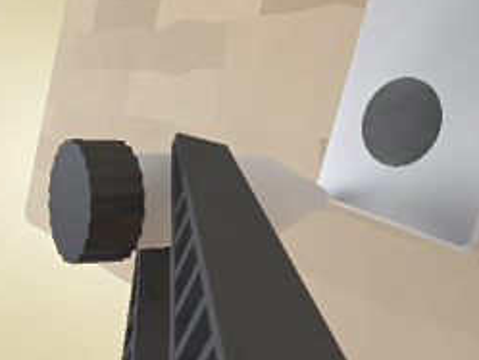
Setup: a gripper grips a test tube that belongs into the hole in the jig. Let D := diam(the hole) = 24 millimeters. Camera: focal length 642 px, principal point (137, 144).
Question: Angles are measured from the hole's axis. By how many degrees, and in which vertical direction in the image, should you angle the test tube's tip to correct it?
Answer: 9° down
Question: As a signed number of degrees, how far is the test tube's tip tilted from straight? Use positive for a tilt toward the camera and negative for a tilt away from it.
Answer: +5°
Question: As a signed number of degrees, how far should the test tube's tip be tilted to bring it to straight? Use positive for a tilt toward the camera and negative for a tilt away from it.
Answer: -5°
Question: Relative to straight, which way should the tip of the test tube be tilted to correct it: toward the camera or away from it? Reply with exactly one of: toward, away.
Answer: away
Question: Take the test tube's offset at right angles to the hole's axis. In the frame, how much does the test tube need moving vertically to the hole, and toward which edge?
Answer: 25 mm, toward the top edge
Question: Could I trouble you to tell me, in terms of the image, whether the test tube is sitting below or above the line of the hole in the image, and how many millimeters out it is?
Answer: Below, 25 mm
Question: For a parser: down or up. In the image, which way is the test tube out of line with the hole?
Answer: down
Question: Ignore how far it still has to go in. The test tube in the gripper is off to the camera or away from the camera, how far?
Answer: Away from the camera, 18 mm.
